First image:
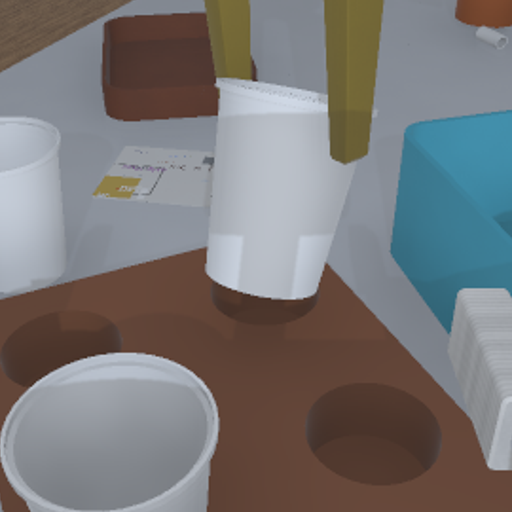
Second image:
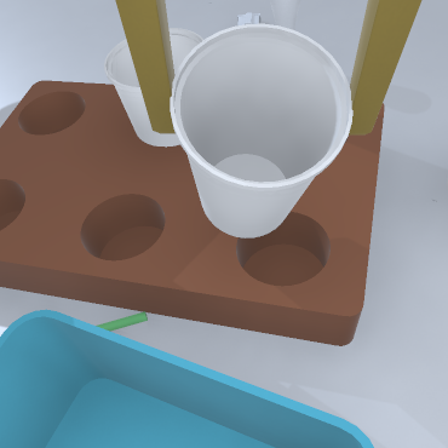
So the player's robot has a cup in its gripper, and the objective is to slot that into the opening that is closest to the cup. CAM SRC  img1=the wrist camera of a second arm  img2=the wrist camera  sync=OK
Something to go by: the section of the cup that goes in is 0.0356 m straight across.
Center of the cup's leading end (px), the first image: (261, 278)
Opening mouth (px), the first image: (264, 290)
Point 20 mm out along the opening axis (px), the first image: (265, 242)
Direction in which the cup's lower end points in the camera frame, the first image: [-0.18, 0.94, 0.31]
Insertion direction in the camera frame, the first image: [0.01, 0.80, 0.60]
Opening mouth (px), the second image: (282, 246)
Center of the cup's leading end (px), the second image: (246, 194)
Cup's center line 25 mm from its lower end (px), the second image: (251, 163)
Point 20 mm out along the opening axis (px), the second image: (282, 213)
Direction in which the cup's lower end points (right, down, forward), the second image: [-0.04, 0.20, 0.98]
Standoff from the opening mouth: 18.5 mm
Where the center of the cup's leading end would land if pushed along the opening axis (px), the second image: (249, 225)
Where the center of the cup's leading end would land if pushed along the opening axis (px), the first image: (261, 323)
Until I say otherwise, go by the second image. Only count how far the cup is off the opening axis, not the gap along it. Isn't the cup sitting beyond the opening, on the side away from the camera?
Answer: Yes
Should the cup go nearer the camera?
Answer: Yes
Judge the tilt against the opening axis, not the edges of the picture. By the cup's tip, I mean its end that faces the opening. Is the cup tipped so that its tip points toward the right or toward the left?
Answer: Its tip points toward the left.
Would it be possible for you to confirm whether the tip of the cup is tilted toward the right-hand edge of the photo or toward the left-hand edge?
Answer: It is tilted toward the left-hand edge.
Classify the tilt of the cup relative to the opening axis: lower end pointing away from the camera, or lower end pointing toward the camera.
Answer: Away
